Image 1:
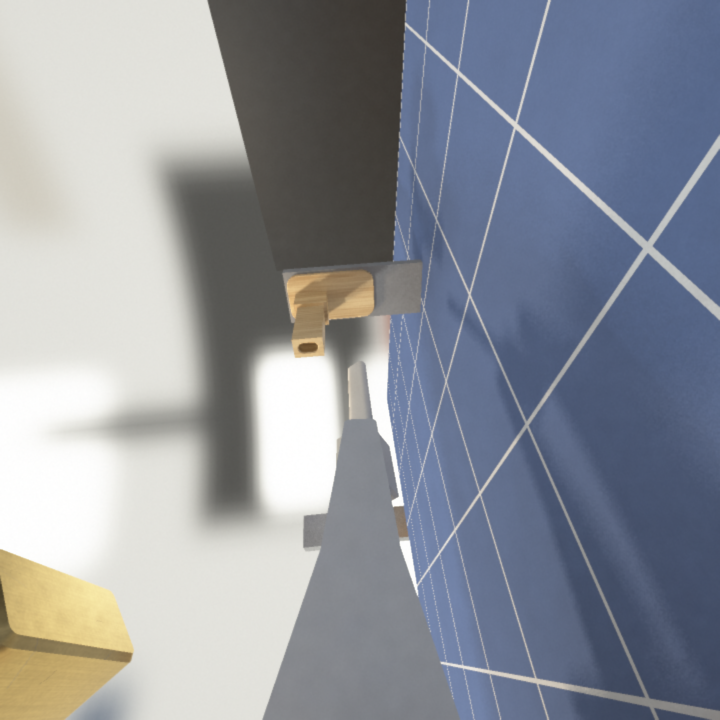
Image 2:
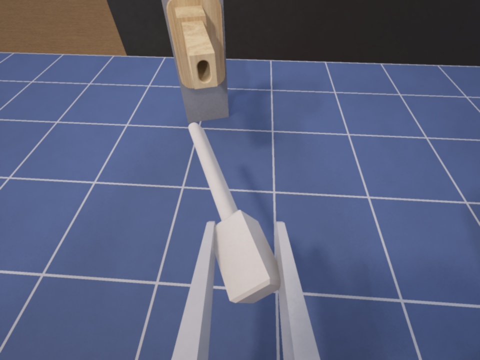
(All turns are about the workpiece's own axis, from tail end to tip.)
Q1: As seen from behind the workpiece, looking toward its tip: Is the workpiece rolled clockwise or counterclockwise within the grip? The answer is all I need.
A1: Counterclockwise
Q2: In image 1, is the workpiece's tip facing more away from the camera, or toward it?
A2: Away
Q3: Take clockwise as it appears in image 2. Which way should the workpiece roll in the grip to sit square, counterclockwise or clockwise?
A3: Clockwise
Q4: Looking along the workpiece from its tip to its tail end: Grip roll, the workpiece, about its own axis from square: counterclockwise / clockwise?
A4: Clockwise
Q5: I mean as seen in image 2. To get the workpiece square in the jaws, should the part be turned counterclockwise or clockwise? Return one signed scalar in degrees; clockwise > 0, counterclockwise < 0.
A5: +29.8
